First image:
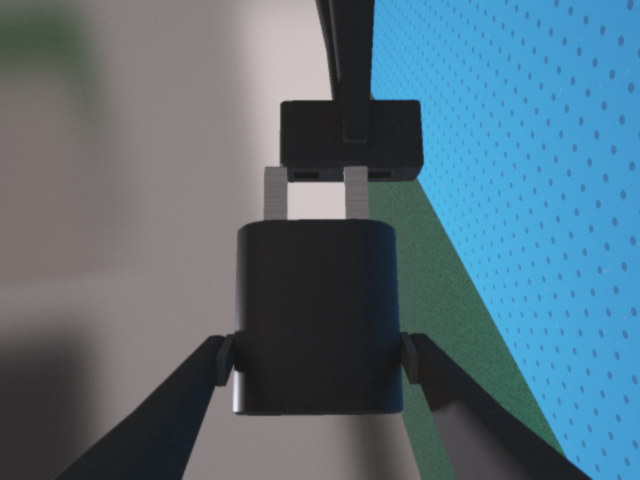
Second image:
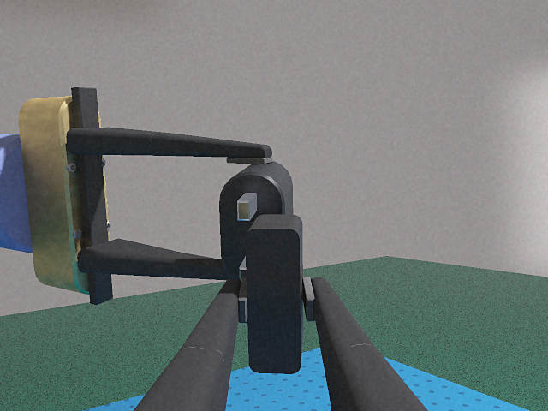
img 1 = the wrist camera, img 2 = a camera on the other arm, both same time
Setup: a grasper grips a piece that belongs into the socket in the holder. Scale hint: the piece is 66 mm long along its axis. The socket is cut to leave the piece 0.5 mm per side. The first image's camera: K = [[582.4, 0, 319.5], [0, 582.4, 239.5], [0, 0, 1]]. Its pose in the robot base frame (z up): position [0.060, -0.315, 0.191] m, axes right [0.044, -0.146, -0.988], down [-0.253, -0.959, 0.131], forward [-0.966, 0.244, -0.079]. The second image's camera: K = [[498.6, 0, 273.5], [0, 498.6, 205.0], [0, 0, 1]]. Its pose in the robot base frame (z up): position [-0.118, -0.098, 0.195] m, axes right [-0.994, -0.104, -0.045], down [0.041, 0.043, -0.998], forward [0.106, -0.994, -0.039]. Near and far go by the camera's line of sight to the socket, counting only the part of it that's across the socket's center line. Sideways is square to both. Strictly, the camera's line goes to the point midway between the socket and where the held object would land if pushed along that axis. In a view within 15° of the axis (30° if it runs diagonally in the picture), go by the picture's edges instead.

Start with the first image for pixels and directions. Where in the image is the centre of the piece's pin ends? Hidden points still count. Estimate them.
(315, 168)
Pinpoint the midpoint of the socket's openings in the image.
(343, 175)
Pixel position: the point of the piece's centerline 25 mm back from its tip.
(316, 255)
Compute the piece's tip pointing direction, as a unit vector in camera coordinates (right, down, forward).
[-0.01, -0.97, 0.25]
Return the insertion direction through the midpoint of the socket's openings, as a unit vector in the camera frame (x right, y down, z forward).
[-0.01, -0.97, 0.25]
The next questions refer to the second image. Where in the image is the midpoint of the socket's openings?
(278, 271)
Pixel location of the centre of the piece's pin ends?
(244, 244)
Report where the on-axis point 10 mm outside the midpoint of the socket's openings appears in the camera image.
(281, 262)
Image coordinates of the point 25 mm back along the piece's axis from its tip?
(254, 227)
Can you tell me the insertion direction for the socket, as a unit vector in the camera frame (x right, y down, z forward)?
[-0.10, 0.18, -0.98]
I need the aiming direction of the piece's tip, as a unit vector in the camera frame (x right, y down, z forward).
[-0.10, 0.18, -0.98]
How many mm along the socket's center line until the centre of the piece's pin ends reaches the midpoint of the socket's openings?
2.1 mm
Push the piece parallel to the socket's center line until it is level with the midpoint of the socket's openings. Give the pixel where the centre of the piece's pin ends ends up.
(243, 246)
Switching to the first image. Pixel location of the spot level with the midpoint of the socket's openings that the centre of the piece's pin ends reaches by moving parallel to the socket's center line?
(315, 161)
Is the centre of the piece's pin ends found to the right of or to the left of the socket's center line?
left
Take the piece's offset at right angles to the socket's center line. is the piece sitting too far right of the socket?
no
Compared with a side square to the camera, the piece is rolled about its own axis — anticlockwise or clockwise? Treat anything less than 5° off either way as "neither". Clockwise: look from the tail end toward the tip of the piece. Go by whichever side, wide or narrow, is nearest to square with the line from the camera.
neither
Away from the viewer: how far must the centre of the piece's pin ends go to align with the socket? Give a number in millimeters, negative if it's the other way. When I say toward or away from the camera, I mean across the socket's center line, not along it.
+11.4
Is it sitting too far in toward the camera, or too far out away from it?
Too far in toward the camera
